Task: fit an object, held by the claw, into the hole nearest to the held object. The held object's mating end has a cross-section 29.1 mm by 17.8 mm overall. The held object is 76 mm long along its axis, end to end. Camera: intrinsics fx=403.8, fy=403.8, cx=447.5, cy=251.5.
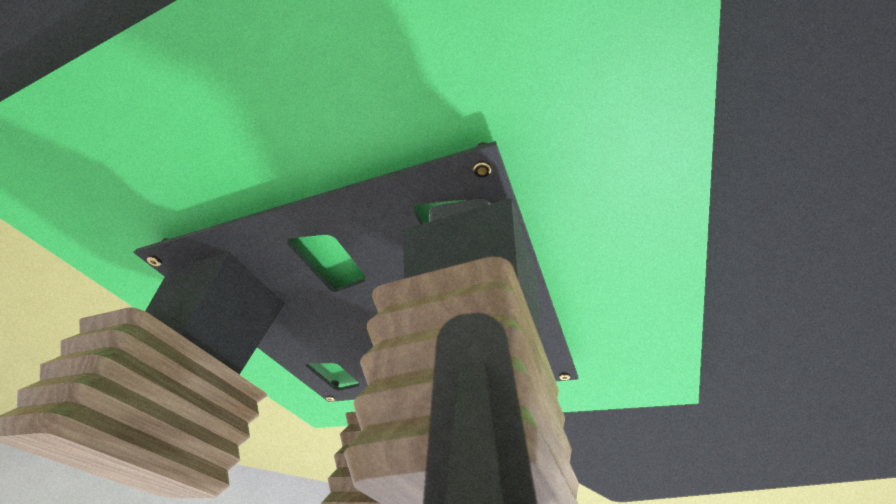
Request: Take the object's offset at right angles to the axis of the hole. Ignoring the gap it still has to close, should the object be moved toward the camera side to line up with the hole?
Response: No
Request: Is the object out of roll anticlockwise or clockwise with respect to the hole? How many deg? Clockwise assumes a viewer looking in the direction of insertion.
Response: 1 degree clockwise
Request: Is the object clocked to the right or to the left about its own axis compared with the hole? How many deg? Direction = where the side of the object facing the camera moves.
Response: 1 degree right
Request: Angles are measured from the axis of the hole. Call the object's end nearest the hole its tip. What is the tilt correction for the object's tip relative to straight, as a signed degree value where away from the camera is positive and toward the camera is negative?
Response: -2°
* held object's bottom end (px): [471, 233]
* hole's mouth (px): [456, 234]
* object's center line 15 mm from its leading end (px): [473, 268]
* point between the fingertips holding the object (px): [487, 423]
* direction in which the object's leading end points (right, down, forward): [0.00, -0.69, 0.72]
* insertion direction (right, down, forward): [0.09, -0.72, 0.69]
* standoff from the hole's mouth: 1.0 mm
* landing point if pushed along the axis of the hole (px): [471, 231]
